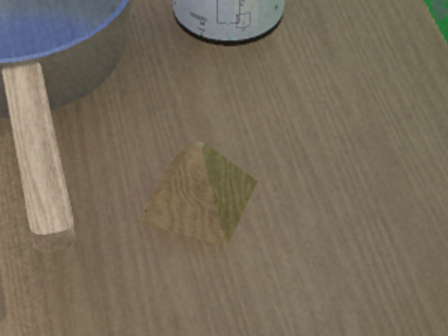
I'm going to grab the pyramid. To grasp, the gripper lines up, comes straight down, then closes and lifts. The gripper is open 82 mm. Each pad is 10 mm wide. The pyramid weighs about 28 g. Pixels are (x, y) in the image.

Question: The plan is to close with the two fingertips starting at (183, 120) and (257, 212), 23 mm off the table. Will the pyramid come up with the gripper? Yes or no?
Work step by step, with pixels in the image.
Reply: Way in: clear.
The fingers overlap it by 16 mm from their tips.
They meet a corner or a slope.
That's too steep for friction to hold.
Answer: No
